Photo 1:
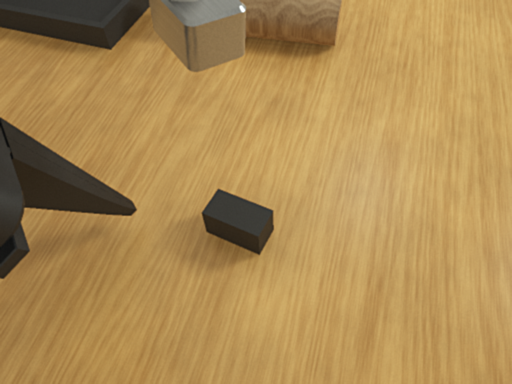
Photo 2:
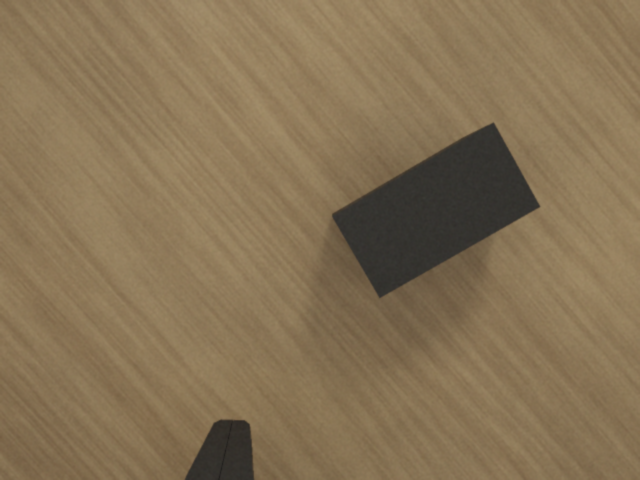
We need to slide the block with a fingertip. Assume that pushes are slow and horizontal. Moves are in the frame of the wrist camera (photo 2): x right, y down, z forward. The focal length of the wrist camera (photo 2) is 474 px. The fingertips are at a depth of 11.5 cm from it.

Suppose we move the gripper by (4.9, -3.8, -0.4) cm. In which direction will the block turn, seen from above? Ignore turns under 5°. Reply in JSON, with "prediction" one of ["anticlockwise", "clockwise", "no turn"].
{"prediction": "no turn"}
